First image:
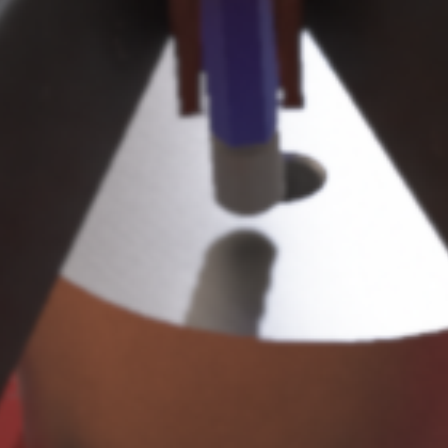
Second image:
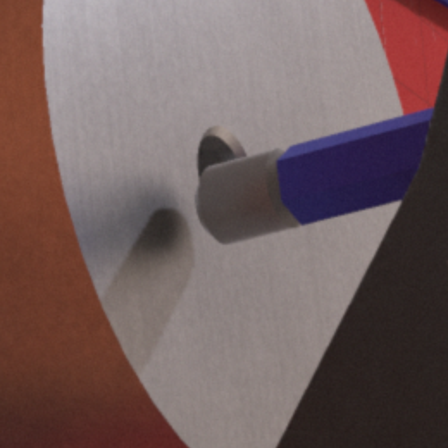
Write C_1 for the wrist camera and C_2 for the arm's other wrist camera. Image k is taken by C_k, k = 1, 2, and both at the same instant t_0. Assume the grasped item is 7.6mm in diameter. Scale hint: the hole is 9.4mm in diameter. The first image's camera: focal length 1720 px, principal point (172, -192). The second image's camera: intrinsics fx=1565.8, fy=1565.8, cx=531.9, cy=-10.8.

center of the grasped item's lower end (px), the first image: (249, 202)
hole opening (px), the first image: (280, 176)
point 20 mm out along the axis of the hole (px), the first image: (272, 17)
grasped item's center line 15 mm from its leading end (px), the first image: (241, 79)
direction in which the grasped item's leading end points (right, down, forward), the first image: [0.07, 0.93, 0.36]
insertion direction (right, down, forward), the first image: [0.07, 0.93, 0.36]
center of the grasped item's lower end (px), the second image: (211, 207)
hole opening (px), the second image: (227, 178)
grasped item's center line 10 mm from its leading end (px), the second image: (304, 183)
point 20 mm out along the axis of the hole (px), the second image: (406, 131)
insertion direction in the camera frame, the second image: [-0.92, 0.27, 0.28]
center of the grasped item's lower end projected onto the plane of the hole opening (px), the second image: (189, 213)
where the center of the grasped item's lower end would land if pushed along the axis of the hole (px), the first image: (250, 221)

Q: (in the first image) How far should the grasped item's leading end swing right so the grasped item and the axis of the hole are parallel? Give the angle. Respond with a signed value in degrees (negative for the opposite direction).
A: 0

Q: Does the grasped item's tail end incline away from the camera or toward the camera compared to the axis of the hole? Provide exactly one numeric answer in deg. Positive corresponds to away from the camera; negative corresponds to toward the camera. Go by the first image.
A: 0

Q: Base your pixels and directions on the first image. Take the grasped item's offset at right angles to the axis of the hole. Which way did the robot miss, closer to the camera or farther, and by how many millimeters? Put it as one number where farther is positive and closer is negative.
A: -8 mm

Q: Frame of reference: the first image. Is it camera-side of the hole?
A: Yes.
